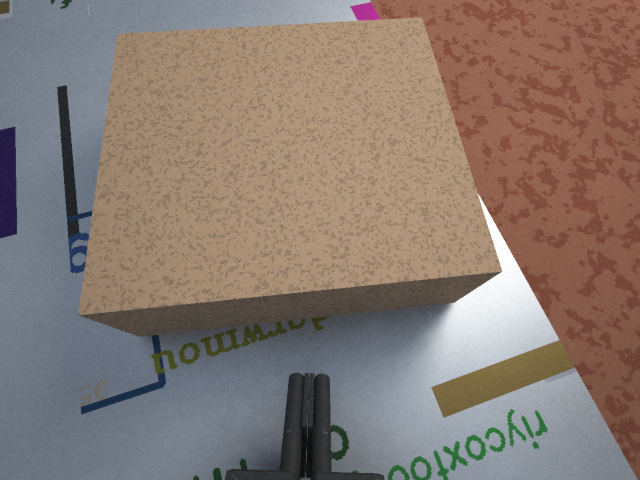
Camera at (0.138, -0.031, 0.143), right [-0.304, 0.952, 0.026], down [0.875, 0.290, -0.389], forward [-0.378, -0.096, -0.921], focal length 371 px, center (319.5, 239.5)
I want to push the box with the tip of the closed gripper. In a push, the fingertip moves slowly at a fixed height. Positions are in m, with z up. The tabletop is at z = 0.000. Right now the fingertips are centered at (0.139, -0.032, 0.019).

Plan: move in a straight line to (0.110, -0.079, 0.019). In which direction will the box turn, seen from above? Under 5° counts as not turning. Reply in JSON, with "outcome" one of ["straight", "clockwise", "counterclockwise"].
{"outcome": "clockwise"}

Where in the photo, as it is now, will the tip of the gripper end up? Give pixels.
(204, 268)

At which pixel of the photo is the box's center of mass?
(287, 169)

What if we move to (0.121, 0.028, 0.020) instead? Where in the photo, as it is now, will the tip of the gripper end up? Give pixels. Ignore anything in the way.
(512, 404)

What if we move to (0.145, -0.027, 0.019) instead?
(317, 426)

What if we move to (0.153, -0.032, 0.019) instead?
(293, 447)

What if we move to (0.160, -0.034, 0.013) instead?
(280, 467)
